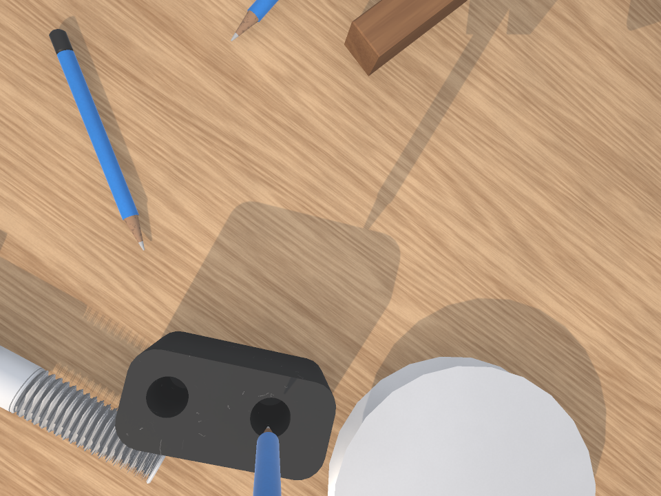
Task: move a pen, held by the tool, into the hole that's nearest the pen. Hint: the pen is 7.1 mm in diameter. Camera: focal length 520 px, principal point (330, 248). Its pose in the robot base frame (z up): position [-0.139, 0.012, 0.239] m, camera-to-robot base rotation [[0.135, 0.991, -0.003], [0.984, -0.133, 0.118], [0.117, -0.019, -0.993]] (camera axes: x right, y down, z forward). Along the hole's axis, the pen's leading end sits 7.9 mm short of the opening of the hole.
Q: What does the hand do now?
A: It's lined up and straight, so push it straight in.

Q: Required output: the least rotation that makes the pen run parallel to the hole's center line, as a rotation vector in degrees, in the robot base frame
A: [0, 0, 0]

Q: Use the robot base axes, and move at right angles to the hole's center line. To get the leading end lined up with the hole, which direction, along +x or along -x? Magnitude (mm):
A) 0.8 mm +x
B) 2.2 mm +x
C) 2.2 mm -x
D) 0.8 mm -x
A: D

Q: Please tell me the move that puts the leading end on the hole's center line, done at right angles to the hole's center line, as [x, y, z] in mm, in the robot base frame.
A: [-0.8, 0.9, 0.0]

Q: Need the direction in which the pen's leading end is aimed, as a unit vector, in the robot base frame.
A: [0.00, 0.00, -1.00]

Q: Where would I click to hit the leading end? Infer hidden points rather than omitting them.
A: (268, 427)

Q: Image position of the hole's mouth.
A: (270, 417)

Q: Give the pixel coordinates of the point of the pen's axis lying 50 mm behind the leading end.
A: (267, 490)

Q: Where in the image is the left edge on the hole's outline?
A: (250, 418)

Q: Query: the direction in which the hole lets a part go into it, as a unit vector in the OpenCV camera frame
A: [-0.12, 0.02, 0.99]

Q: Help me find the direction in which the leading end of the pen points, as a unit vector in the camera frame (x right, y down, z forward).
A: [-0.11, 0.02, 0.99]

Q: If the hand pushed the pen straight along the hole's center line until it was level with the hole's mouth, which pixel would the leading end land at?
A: (268, 420)

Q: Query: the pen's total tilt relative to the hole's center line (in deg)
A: 0°
